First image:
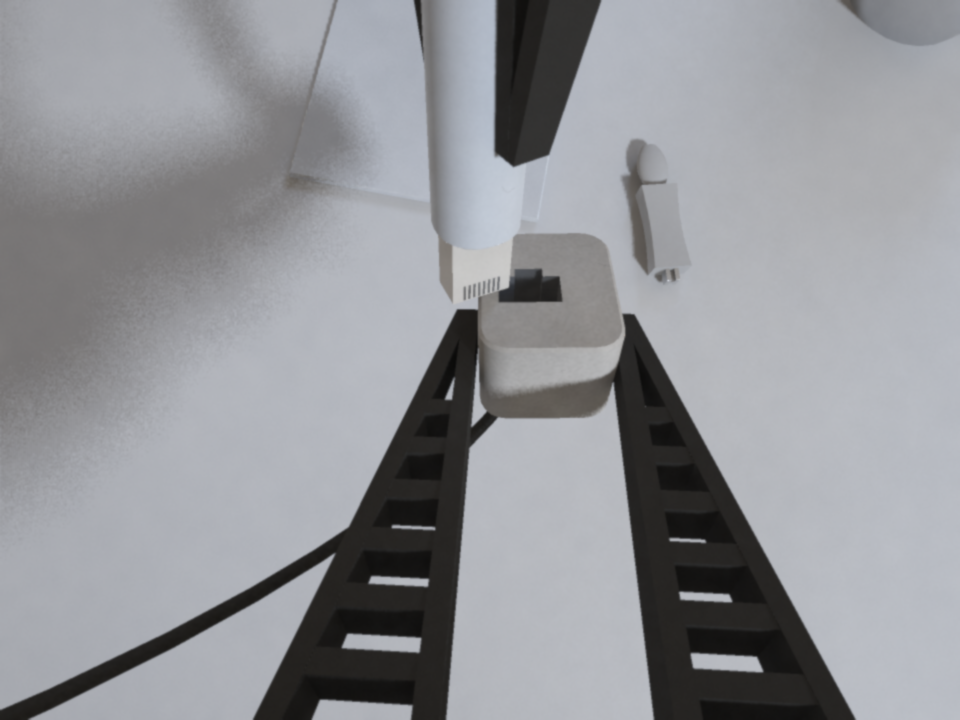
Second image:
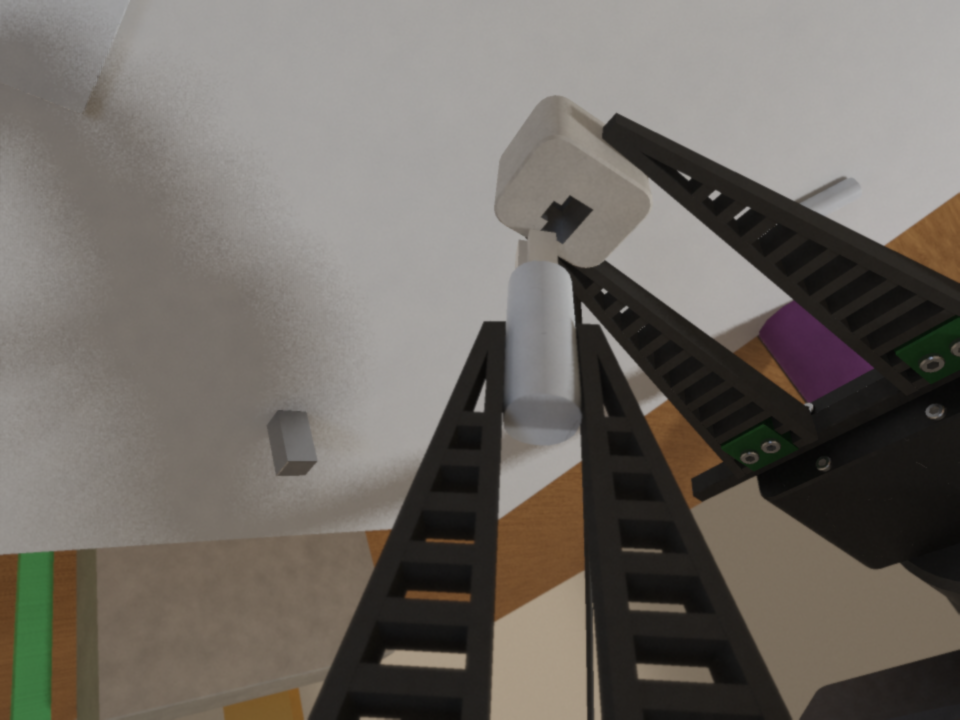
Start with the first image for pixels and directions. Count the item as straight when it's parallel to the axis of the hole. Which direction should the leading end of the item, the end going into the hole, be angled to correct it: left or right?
right
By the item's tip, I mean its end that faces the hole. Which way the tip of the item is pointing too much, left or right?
It points too much to the left.
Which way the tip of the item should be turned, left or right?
It should be turned to the right.
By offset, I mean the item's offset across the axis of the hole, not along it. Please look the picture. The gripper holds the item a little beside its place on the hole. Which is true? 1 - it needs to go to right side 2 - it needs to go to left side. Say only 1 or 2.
1
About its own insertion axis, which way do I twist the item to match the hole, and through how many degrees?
Clockwise, through 24.6 degrees.
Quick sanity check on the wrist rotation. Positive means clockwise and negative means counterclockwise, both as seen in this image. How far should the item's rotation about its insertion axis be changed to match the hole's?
24.6°
